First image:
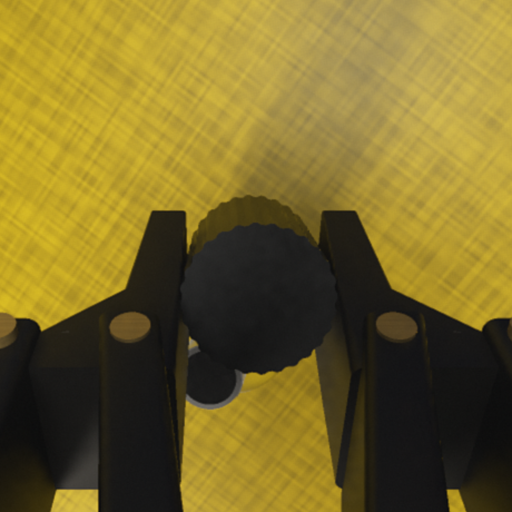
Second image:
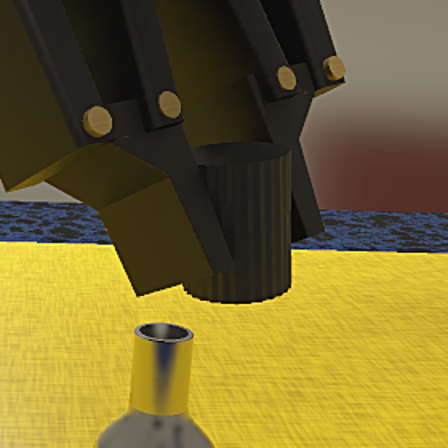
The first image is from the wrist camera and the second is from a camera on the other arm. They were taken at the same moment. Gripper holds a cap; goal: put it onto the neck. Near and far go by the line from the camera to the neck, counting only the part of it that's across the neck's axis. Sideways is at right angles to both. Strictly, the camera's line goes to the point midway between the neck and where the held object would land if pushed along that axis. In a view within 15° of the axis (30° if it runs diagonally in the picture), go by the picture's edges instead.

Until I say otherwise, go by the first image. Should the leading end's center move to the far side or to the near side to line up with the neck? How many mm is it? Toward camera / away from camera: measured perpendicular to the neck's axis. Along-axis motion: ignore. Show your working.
The first image: leading end at [251, 257], neck at [208, 378]
The second image: leading end at [236, 284], neck at [163, 331]
Let g be the gap along the axis, d the offset away from the first image's camera, and s the offset to the right in the first image
s ≈ -2.7 mm
In the first image it looks -20.0 mm out along the axis: 0.38 g + 0.92 d + 0.02 s = -20.0
In the second image it looks 9.8 mm out along the axis: 0.95 g + 0.3 d - 0.11 s = 9.8
Solving: g = 19.4 mm, d = -29.7 mm
Answer: 29.7 mm to the far side
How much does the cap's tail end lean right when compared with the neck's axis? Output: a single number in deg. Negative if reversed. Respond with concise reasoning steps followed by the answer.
Leading end at [251, 257]
20 mm back along its center line: [256, 290]
If it were straight, that would be at [235, 286]
The difference has a component of 21.4 px right
At about 7.57 px/mm, that's 21.4 / 7.57 = 2.8 mm
Its tail end leans asin(2.8 / 20) = 8° that way, so its leading end points left
Answer: +8
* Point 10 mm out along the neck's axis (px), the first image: [199, 397]
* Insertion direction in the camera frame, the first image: [0.14, -0.20, 0.97]
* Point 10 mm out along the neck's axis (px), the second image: [167, 288]
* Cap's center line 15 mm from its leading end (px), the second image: [234, 207]
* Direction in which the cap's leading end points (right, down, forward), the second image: [0.10, 0.94, 0.32]
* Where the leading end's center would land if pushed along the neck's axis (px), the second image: [227, 381]
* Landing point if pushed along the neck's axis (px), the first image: [262, 237]
